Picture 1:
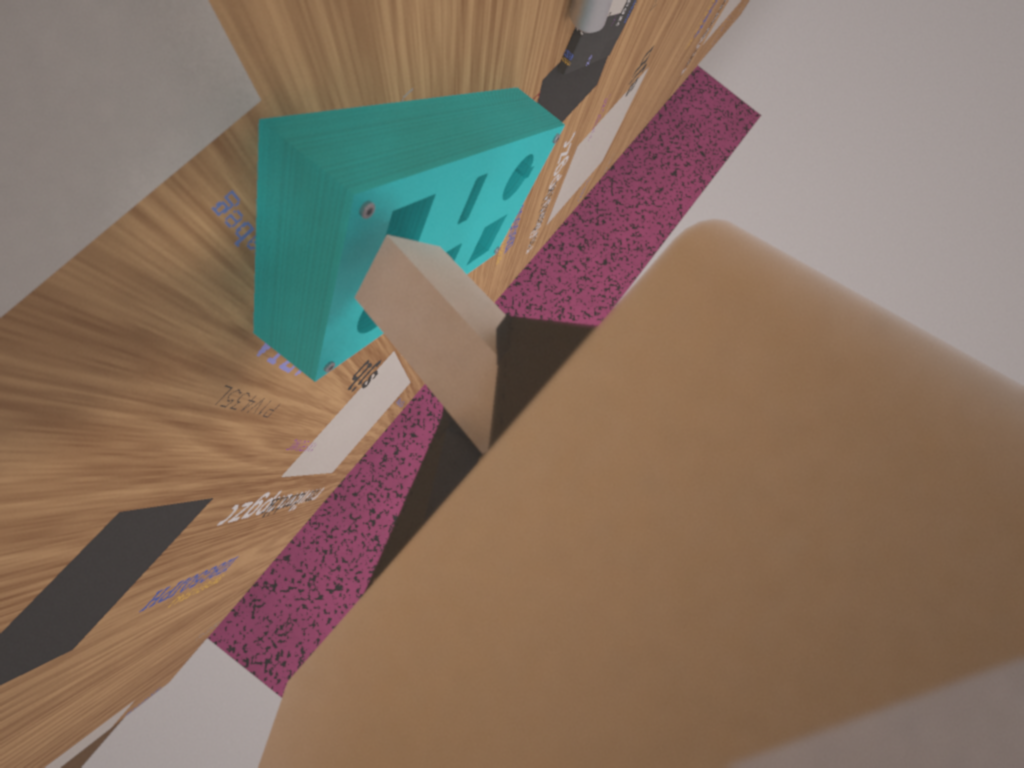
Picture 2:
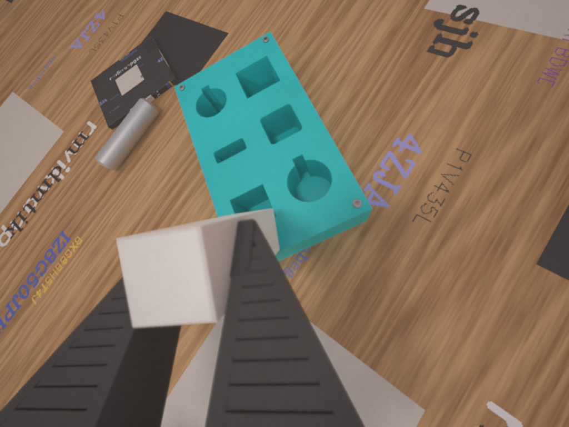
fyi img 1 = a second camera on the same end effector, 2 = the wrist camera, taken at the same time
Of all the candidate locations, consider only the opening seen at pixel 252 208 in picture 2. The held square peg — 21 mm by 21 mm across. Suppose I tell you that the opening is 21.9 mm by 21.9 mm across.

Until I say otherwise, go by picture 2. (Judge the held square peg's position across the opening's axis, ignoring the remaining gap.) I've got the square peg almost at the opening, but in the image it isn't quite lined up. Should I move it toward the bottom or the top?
top
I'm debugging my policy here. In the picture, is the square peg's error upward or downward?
Downward
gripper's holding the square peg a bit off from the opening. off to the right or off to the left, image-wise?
to the right
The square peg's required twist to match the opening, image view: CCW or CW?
CCW
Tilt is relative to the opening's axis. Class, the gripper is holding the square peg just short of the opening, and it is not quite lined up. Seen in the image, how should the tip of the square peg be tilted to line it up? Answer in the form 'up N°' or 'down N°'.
down 18.6°
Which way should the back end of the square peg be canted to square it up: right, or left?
It should be canted left.
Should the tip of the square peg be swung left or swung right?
It should be swung right.
